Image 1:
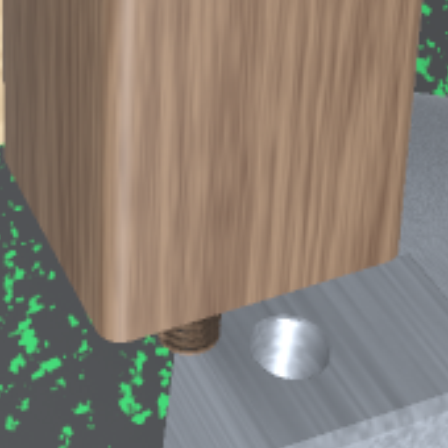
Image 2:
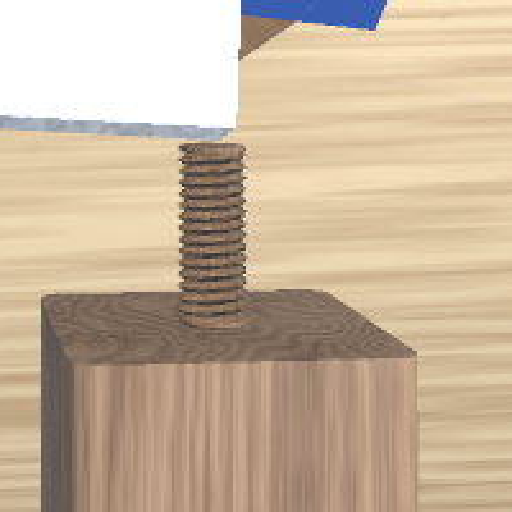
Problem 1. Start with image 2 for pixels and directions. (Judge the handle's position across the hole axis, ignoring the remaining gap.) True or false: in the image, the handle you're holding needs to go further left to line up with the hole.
True
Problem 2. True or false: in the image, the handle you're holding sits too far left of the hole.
False
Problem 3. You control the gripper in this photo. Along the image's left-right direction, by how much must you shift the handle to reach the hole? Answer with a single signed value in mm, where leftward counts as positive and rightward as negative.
+8.0 mm
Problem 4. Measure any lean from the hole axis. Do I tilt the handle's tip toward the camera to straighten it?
No.
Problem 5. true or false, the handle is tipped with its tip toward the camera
true
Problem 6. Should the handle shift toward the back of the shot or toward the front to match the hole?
Toward the front
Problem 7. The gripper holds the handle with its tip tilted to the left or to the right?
The tip is tilted to the left.
